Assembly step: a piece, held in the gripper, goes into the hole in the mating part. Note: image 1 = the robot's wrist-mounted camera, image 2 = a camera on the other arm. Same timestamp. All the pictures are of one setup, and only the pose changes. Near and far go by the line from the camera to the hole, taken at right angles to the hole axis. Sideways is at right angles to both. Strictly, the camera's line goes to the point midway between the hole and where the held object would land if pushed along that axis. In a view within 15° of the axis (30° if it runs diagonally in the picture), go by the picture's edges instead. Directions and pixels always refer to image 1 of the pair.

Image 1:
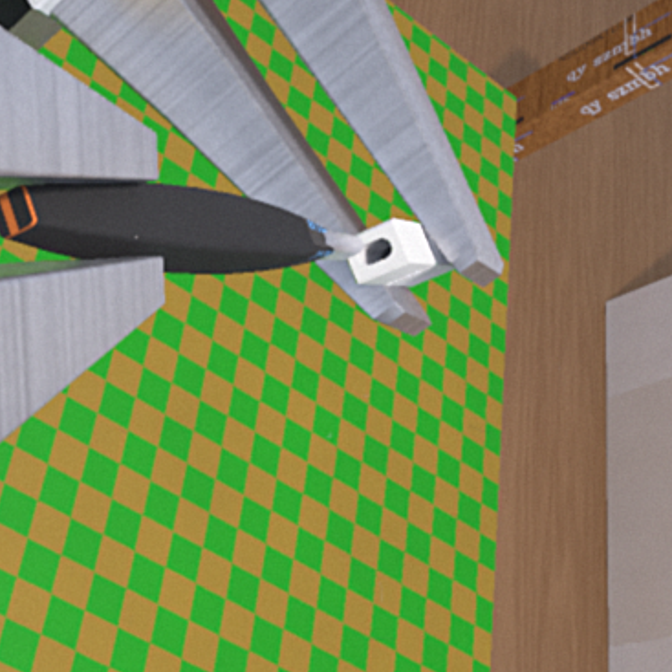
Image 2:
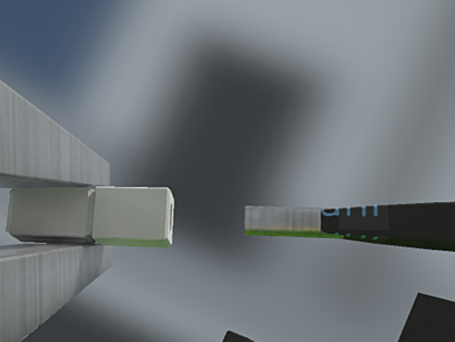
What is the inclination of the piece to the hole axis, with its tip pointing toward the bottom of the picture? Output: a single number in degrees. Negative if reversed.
0
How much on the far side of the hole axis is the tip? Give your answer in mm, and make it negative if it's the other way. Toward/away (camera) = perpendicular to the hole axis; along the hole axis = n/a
0.1
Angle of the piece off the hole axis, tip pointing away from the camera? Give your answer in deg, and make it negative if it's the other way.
0
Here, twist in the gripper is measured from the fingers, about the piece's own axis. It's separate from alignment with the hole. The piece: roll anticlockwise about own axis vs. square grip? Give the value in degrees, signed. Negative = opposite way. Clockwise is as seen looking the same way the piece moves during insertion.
21
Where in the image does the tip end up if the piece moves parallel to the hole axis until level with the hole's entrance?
[374, 251]
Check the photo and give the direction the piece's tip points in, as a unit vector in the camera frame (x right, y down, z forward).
[0.54, 0.03, 0.84]
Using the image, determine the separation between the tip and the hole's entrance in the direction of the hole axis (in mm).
10.6

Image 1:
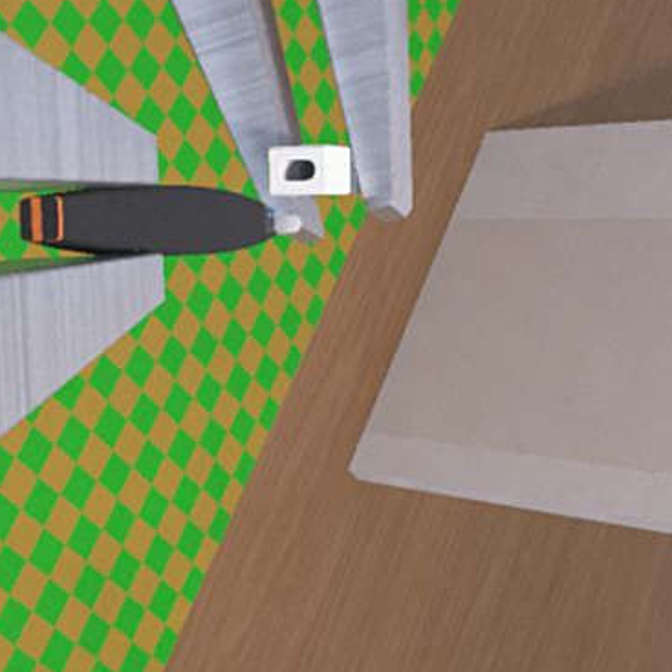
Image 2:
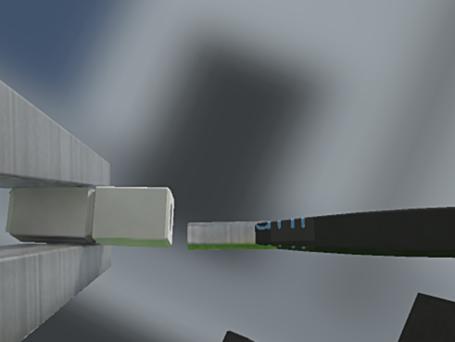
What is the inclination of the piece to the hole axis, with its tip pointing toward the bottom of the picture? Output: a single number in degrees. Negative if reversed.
2
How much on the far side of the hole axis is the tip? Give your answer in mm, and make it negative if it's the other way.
1.1
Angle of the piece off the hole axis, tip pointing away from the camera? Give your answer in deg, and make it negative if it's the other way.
3
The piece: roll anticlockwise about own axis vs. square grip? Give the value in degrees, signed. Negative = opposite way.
0
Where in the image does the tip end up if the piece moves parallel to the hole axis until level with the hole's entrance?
[288, 223]
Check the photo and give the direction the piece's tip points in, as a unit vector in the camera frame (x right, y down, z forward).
[0.42, -0.01, 0.91]
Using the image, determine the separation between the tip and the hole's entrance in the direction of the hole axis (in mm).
2.1

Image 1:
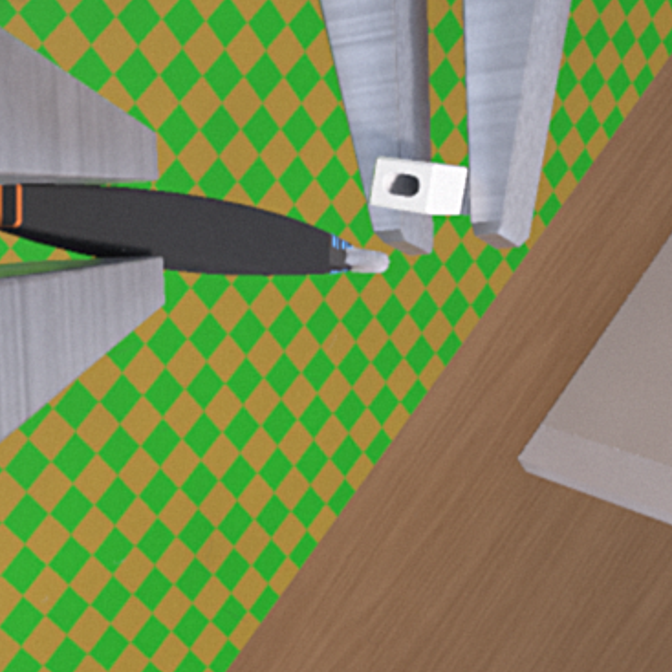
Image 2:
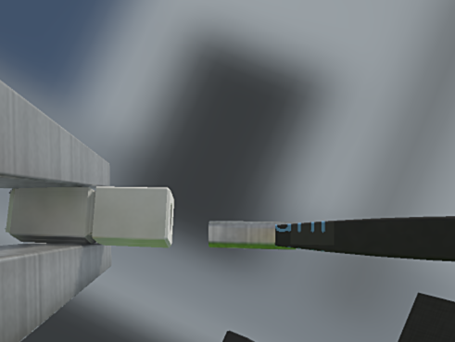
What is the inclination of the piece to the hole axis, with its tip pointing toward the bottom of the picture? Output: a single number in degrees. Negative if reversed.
5
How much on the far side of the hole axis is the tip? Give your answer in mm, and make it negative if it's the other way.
1.6
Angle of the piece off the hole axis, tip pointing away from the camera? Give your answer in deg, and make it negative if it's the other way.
1
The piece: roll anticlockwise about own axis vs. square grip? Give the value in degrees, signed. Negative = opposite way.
0
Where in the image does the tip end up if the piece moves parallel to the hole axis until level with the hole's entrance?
[388, 261]
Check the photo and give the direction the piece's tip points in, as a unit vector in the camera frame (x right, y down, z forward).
[0.59, 0.06, 0.81]
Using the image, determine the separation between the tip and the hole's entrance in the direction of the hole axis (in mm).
5.1

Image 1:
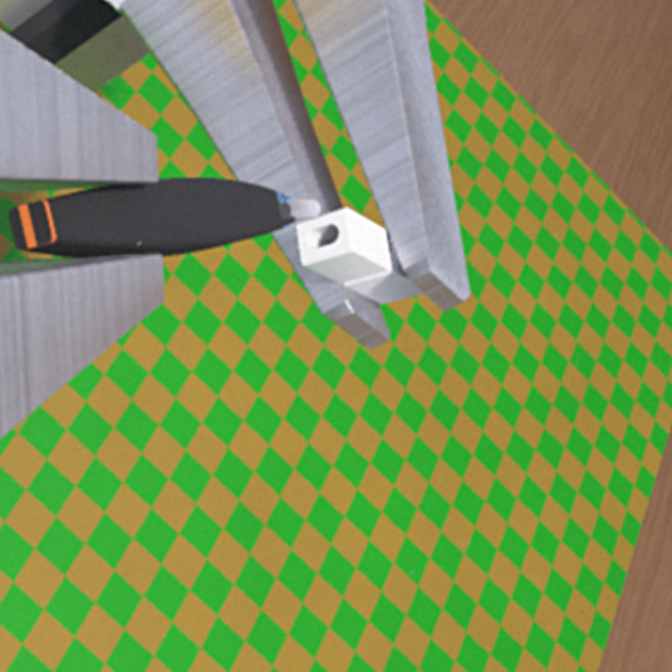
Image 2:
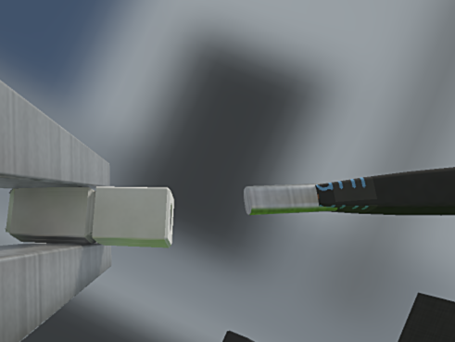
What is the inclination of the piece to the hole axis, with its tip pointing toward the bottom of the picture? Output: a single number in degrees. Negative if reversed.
-8
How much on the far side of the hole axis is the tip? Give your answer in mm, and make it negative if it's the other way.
-2.6
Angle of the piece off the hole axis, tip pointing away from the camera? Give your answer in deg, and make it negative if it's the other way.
20
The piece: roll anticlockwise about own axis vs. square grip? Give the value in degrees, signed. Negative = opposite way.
11
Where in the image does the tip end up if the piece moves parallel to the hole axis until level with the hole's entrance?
[344, 233]
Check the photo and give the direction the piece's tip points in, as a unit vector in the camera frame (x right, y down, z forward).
[0.46, -0.04, 0.89]
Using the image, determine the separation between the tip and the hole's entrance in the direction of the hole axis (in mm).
10.9
